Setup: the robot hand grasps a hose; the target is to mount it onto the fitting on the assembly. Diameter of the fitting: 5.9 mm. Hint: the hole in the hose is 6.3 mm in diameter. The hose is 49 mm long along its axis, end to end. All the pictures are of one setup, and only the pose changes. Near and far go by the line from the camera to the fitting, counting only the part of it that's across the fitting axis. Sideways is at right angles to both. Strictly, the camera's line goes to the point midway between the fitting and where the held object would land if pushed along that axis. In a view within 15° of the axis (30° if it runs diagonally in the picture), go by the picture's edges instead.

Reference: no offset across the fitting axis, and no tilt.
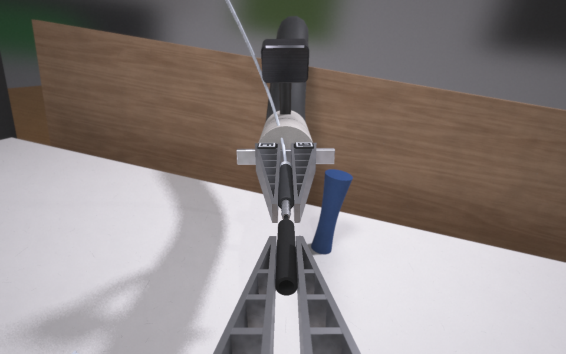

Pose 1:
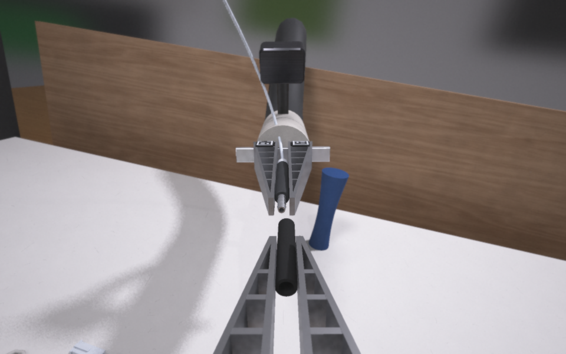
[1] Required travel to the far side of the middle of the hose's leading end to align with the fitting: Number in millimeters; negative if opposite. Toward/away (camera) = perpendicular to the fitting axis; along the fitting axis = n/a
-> +2.2
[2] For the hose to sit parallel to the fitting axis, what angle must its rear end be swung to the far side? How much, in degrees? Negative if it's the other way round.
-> -1
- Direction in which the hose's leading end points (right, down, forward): [0.01, -0.37, 0.93]

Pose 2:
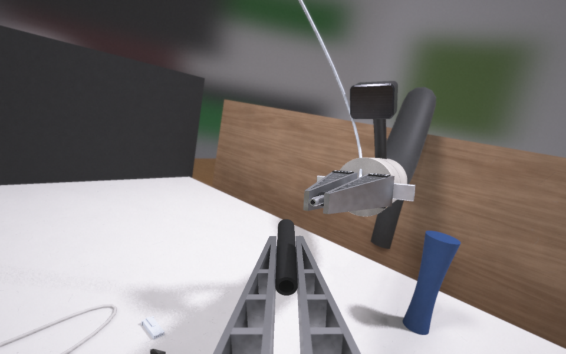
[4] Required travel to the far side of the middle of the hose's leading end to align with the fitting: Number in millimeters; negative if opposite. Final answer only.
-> -9.1
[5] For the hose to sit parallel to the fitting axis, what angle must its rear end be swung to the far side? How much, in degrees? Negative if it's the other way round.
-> +19
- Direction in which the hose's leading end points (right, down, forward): [0.01, -0.35, 0.94]
